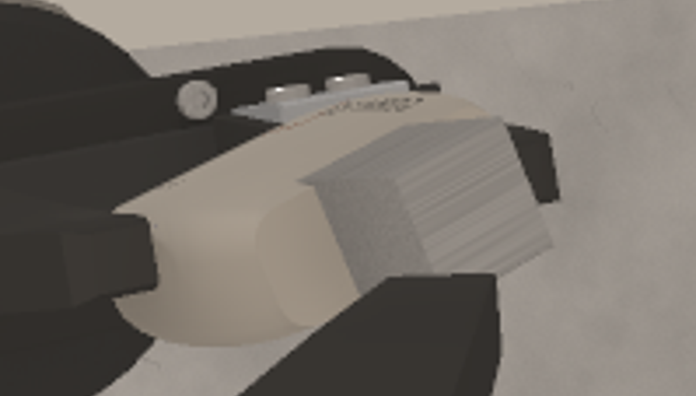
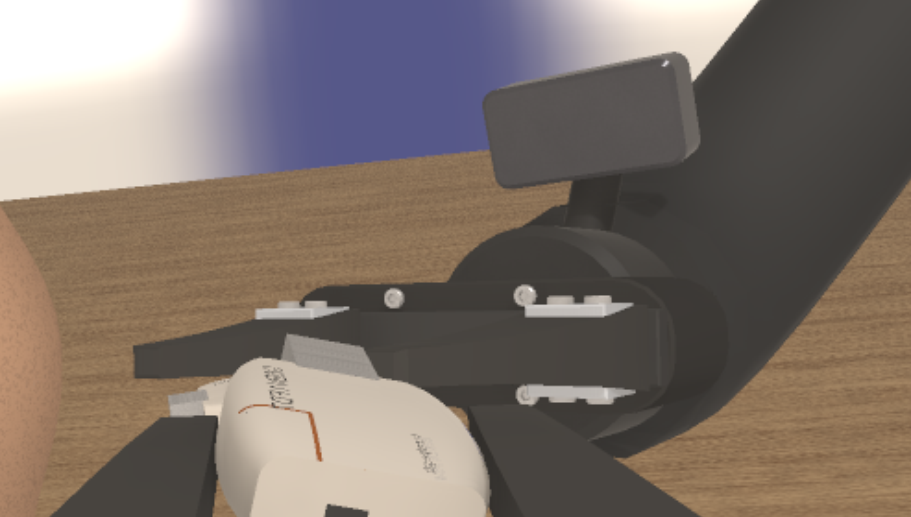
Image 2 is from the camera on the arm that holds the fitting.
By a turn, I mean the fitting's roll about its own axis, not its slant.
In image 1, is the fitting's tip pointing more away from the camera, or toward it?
Toward
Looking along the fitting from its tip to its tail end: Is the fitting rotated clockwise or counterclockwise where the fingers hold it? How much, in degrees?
14 degrees counterclockwise
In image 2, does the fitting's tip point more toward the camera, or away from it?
Away
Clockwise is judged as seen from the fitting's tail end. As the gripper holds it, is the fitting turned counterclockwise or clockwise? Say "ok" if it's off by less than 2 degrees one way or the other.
Clockwise
